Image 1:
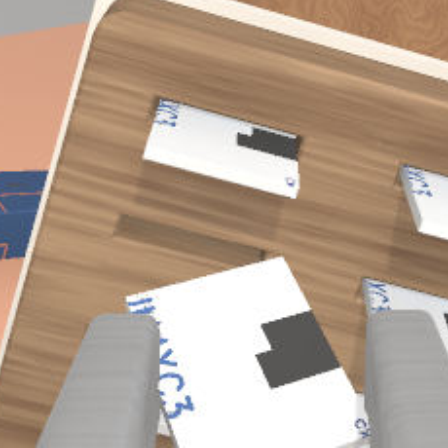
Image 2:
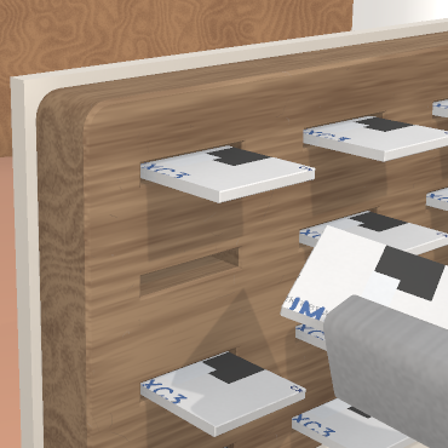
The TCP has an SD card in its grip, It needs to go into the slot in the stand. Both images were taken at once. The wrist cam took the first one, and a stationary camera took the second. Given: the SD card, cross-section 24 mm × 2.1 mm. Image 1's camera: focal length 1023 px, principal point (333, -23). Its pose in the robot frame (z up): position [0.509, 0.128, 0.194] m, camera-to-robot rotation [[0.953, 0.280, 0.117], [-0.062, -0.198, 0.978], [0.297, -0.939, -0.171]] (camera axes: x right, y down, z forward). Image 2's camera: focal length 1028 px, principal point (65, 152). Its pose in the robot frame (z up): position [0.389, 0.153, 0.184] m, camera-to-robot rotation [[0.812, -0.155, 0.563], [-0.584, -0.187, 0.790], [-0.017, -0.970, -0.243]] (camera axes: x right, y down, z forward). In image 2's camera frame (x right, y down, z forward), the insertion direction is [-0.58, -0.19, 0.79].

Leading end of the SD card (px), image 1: (206, 280)
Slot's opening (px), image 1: (191, 245)
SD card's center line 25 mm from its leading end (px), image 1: (268, 420)
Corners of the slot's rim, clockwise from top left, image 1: (121, 216), (266, 253), (259, 274), (114, 237)
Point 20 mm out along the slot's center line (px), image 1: (181, 304)
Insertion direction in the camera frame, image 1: [-0.06, -0.20, 0.98]
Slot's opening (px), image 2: (193, 272)
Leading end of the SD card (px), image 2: (303, 267)
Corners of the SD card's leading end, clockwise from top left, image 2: (326, 224), (324, 233), (279, 315), (281, 306)
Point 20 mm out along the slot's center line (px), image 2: (268, 303)
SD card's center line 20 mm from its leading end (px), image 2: (418, 309)
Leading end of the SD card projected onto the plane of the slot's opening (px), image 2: (201, 230)
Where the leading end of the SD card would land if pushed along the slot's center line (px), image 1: (215, 206)

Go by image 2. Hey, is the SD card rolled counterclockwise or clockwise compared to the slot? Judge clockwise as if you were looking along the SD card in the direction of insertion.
Counterclockwise

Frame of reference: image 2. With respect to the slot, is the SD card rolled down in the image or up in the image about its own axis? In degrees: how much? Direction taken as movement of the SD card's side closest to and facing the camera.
Down, 16°

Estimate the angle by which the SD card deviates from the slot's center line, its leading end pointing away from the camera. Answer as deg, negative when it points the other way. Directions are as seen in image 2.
-29

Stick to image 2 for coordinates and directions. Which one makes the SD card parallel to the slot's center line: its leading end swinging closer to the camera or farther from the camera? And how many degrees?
Farther, 29°
